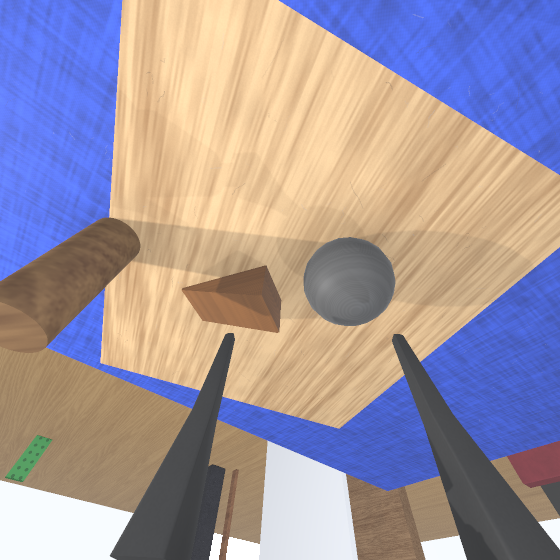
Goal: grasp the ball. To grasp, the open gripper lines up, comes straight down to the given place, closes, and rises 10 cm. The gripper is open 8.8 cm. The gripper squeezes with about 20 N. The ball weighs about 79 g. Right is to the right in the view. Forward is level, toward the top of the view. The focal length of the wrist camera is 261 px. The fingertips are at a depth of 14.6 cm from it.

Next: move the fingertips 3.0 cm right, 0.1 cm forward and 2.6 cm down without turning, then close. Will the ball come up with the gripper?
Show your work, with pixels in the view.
Open fingertips: [288, 305] and [428, 305]
Their height above the table: 5.8 cm
Way in: clear.
The fingers overlap it by 0.5 cm from their tips.
They meet a corner or a slope.
That's too steep for friction to hold.
Answer: No.

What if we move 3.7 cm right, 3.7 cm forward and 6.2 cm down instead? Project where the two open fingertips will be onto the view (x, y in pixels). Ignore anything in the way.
[299, 230] and [433, 228]

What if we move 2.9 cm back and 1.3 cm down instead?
[242, 351] and [375, 352]

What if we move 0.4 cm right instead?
[240, 336] and [399, 337]
